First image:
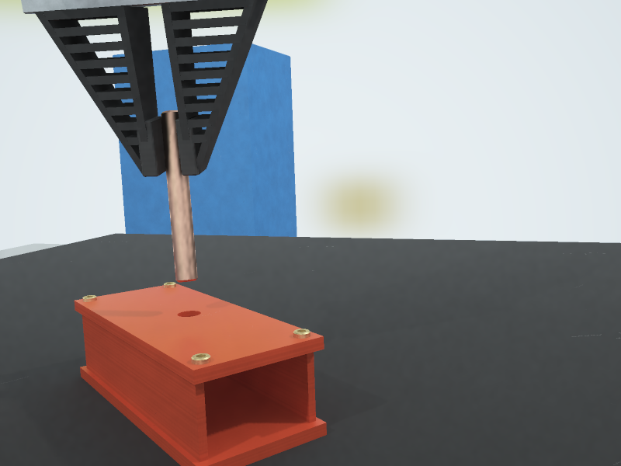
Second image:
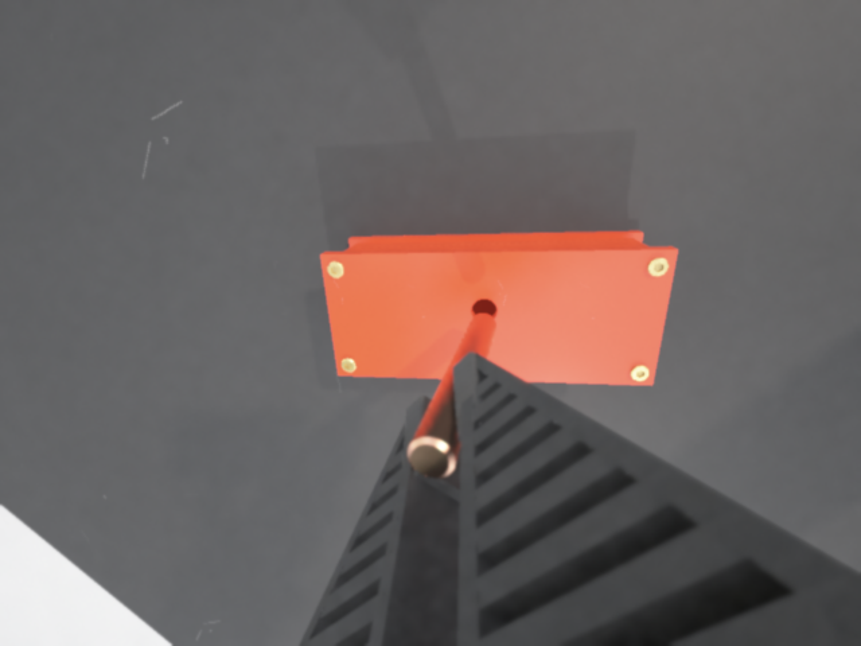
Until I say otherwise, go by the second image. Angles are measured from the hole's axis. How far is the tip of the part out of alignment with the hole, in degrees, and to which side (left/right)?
7 degrees, right
